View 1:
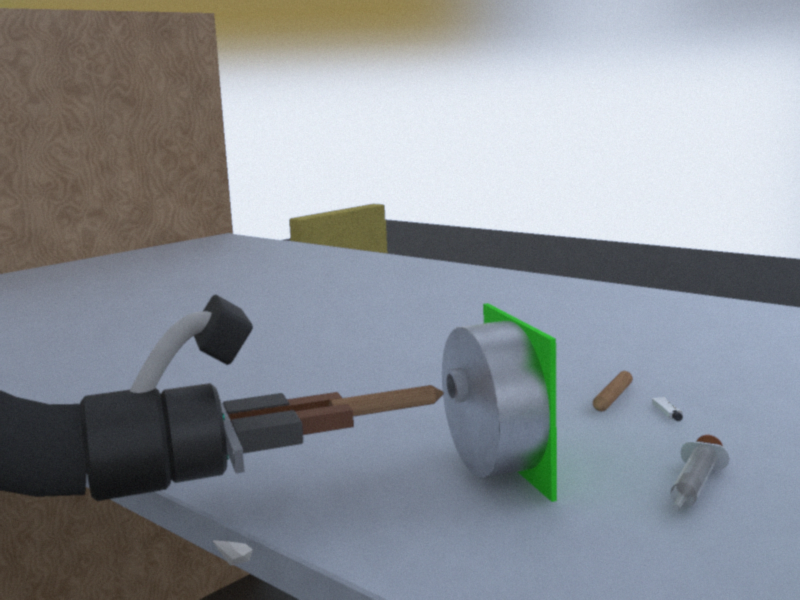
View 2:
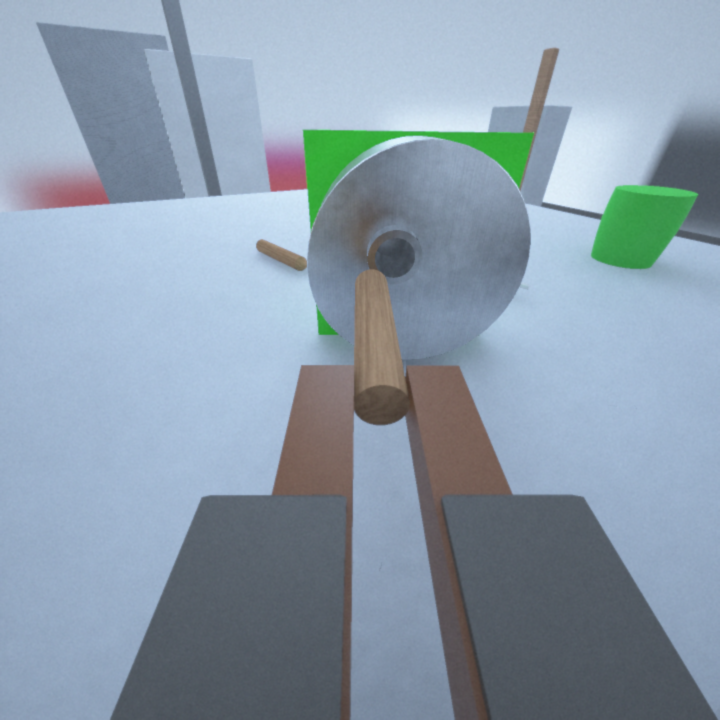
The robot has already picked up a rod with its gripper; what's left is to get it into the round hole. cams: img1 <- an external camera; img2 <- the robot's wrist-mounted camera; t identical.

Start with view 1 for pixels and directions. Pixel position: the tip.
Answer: (443, 392)
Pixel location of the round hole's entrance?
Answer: (450, 386)
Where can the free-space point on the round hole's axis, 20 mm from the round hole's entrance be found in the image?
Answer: (424, 390)
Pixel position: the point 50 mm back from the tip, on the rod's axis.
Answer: (376, 402)
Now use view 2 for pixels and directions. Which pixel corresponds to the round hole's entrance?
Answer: (394, 258)
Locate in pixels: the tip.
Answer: (370, 277)
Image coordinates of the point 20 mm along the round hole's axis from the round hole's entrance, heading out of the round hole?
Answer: (399, 275)
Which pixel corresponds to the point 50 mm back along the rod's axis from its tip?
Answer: (375, 335)
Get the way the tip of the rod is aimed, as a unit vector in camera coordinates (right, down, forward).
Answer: [-0.01, -0.59, 0.80]
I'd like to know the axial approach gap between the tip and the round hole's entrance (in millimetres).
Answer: 2 mm
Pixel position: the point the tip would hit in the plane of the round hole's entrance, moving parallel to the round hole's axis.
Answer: (370, 275)
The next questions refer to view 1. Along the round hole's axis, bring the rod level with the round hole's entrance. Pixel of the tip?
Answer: (445, 392)
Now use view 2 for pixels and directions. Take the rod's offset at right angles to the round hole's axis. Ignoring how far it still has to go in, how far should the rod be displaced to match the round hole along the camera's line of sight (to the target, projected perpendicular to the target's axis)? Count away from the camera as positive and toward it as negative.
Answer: -6 mm
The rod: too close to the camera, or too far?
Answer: Too far
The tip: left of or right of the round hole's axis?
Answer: Left
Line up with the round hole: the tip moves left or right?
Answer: Right
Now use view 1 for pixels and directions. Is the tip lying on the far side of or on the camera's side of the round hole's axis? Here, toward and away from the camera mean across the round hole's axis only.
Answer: Far side
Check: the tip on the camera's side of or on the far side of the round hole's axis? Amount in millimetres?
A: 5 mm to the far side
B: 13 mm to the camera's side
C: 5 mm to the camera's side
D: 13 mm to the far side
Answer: D
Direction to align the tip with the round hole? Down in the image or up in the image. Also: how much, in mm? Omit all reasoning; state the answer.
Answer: Up, 4 mm
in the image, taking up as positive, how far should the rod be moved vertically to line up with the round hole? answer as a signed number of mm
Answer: +4 mm
